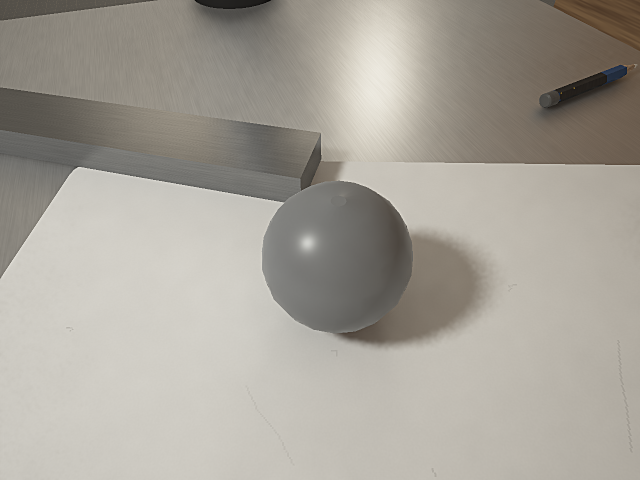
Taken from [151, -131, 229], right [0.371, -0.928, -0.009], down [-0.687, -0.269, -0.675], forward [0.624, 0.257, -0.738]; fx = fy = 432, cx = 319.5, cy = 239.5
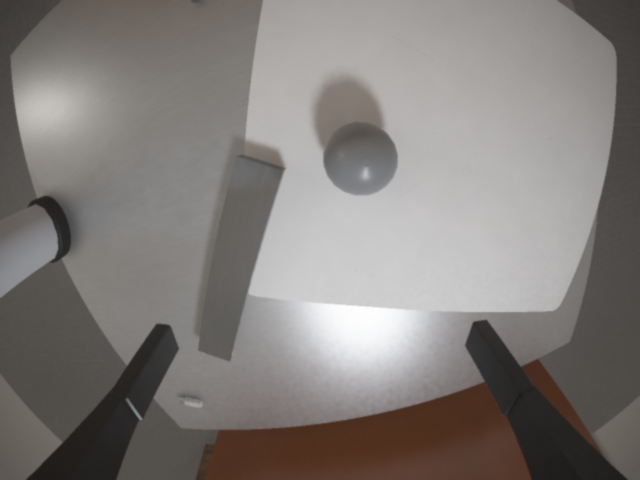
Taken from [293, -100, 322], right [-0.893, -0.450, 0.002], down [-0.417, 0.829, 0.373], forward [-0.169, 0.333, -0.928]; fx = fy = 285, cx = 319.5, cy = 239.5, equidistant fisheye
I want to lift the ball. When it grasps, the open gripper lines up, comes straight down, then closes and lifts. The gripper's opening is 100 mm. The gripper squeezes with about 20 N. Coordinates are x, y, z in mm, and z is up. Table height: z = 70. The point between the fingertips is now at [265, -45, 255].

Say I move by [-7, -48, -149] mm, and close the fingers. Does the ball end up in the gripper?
Yes
